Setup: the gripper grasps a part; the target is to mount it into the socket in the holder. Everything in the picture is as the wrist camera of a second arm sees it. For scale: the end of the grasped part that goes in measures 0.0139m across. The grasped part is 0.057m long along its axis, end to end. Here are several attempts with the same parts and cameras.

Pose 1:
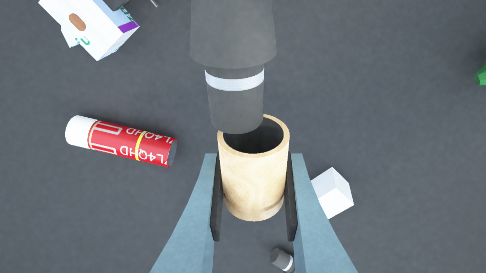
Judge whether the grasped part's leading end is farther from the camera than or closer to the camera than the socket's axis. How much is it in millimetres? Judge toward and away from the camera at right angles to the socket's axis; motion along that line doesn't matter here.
4 mm farther

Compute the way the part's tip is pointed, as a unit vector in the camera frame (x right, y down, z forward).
[0.00, 0.79, 0.62]

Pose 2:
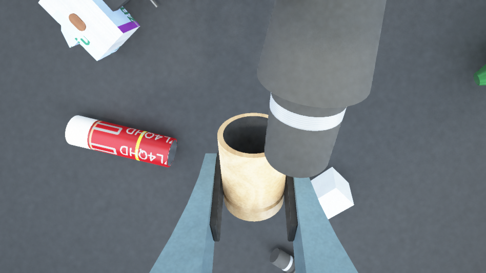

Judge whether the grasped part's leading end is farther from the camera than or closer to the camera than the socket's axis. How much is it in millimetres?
13 mm closer

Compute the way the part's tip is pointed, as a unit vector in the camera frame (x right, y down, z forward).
[-0.07, 0.76, 0.65]
